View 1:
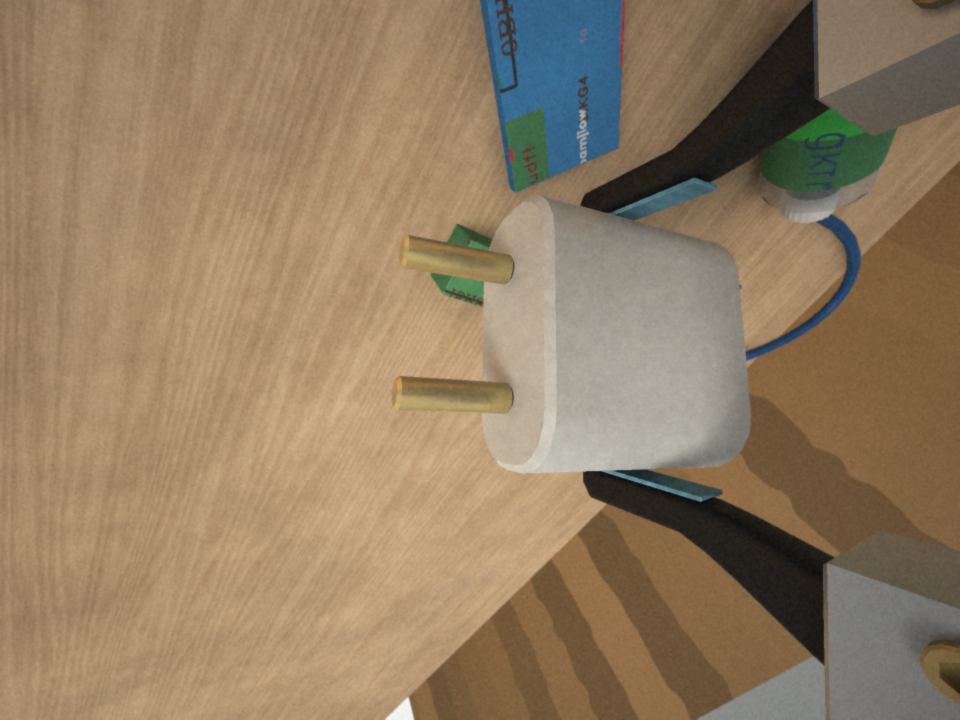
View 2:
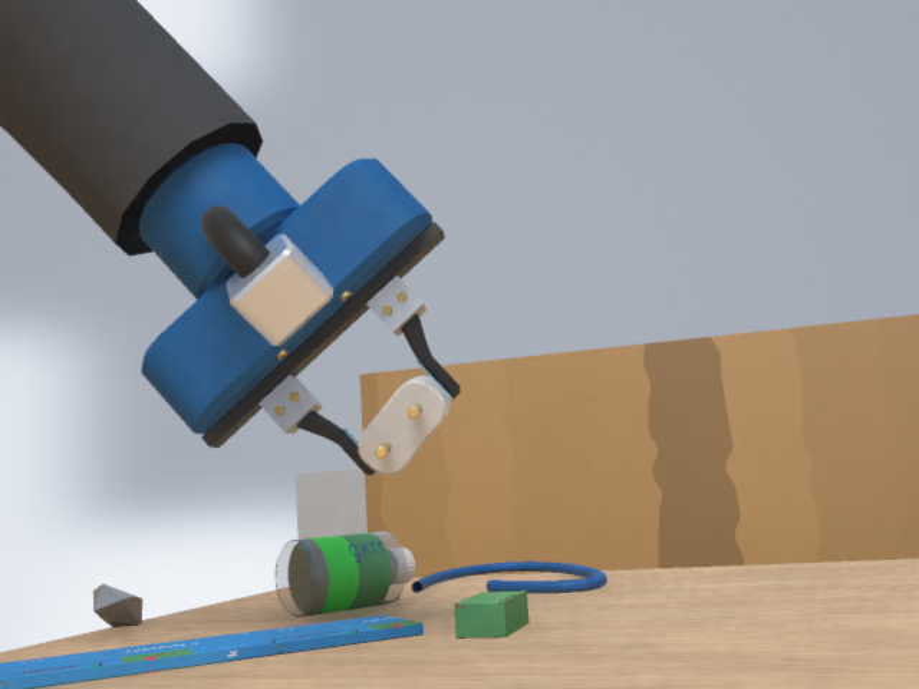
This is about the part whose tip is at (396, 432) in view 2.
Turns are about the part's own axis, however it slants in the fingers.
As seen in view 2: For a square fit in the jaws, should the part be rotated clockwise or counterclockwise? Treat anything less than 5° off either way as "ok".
clockwise
